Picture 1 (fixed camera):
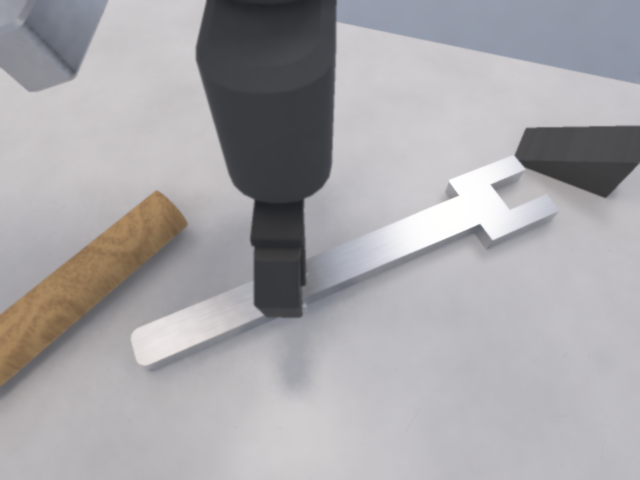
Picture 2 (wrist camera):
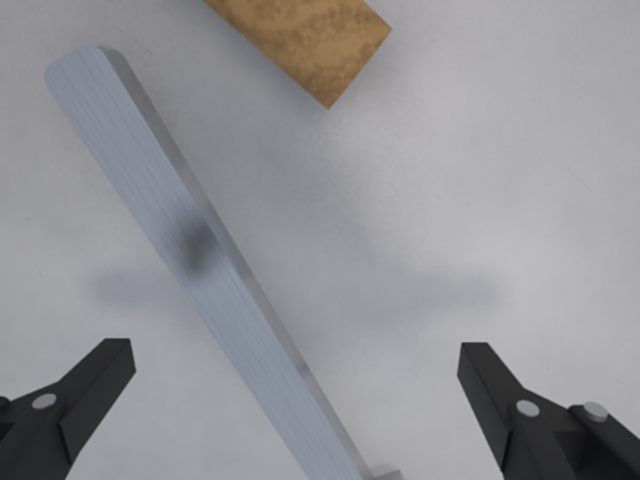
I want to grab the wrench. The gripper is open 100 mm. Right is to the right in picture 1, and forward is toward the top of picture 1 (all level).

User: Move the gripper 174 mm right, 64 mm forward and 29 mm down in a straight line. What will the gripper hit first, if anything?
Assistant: Nothing
